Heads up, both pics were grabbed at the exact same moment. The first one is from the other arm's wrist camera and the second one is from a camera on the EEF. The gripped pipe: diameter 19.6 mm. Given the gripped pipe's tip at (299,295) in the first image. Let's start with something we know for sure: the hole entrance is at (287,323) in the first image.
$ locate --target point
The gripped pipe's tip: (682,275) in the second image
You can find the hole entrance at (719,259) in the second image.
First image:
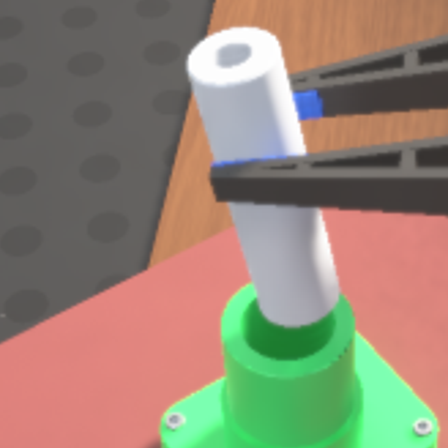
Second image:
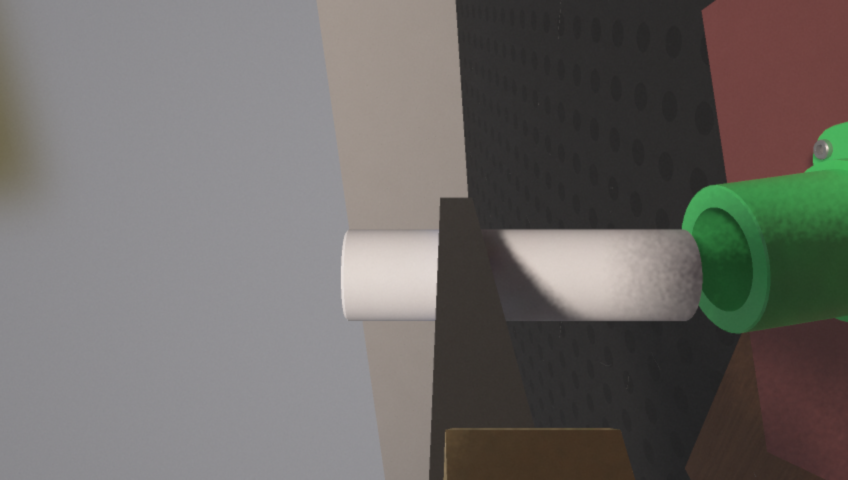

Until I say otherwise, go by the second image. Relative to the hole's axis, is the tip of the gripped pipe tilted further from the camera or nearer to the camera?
nearer

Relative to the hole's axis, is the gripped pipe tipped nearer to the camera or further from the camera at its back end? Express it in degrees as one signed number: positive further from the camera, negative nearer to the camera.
5

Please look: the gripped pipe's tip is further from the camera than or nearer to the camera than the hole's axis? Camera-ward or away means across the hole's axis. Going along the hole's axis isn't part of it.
nearer

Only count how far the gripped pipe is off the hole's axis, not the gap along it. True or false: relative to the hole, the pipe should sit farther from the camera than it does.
True
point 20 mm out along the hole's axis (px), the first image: (284,268)
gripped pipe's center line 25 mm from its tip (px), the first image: (278,220)
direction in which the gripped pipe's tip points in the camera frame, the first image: [0.19, 0.73, 0.65]
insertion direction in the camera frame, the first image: [0.03, 0.71, 0.70]
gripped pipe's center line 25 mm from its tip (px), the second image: (565,275)
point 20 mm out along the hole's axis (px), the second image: (633,272)
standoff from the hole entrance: 10.3 mm
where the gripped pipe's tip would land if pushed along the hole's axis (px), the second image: (727,268)
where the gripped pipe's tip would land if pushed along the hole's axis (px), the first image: (300,323)

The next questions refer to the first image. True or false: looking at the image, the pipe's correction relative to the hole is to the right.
False
